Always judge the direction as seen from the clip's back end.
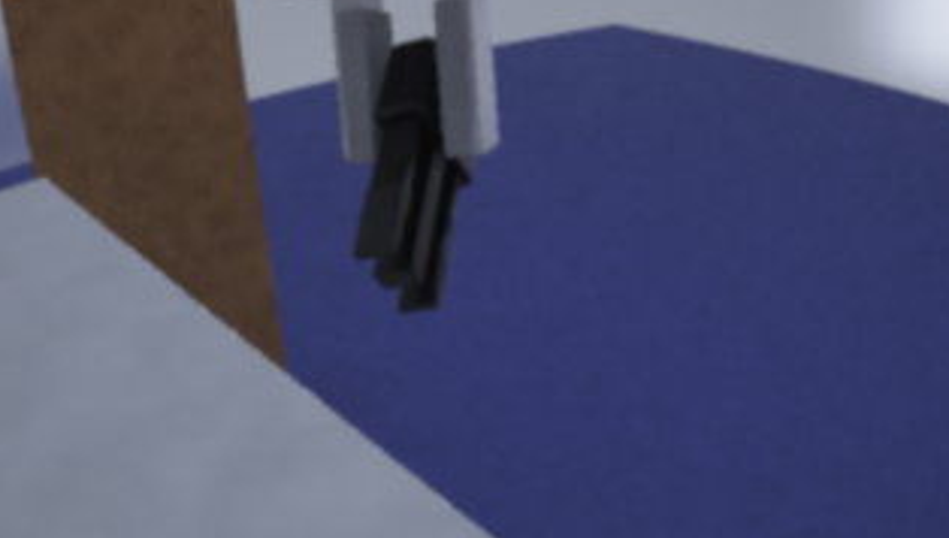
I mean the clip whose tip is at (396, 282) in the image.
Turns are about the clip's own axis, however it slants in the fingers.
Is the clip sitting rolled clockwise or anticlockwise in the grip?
clockwise

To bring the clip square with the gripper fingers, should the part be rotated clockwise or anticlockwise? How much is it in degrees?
anticlockwise, 11.1 degrees
